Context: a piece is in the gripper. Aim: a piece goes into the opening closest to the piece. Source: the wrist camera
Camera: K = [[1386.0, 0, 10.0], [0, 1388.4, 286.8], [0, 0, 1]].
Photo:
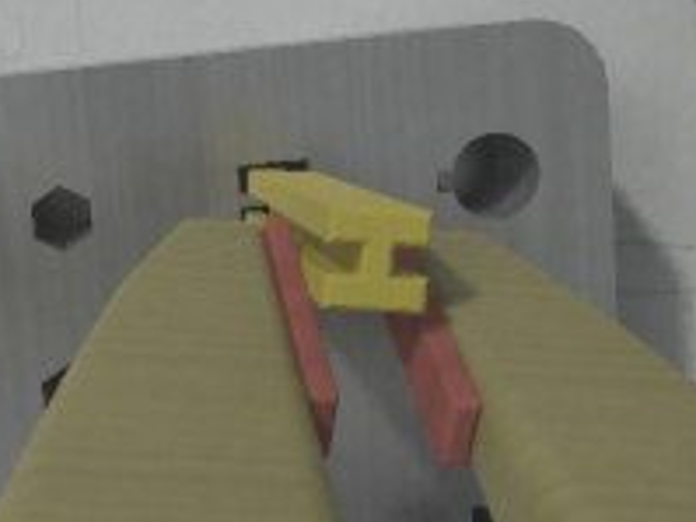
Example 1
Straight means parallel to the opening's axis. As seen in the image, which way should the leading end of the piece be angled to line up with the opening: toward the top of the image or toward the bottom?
top

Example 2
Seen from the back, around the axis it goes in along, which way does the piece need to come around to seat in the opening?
Counterclockwise
